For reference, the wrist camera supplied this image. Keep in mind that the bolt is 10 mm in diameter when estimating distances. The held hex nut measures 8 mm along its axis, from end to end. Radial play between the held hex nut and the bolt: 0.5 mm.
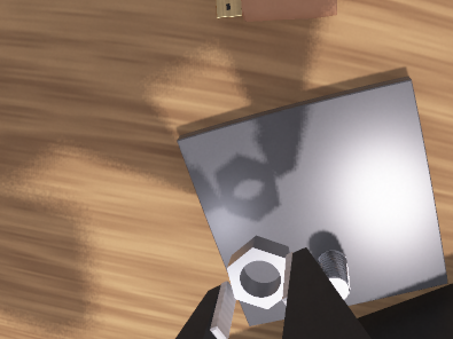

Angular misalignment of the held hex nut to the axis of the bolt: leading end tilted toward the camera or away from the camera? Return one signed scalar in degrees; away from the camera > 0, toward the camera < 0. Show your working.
If it were straight, the held hex nut would be seen about 31° from end-on
It's seen about 26° from end-on
Its back end leans 31 - 26 = 5° toward the camera, so its leading end points away from the camera
=> 5

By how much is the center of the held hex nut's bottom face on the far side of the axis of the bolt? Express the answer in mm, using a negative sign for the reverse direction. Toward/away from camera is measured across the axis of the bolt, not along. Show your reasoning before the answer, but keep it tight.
Leading end at [263, 265], bolt at [333, 290]
Gap along the axis ≈ 7.2 mm
Pushed straight on, it lands at [265, 252]
Its miss has a component of 34.9 px toward the camera
Scale that way ≈ 2.89 px/mm
Offset = 34.9 / 2.89 = 12.1 mm
=> -12.1

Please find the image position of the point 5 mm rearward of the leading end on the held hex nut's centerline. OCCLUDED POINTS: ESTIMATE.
[261, 273]

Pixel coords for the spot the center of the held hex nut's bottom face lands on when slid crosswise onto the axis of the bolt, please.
[334, 304]
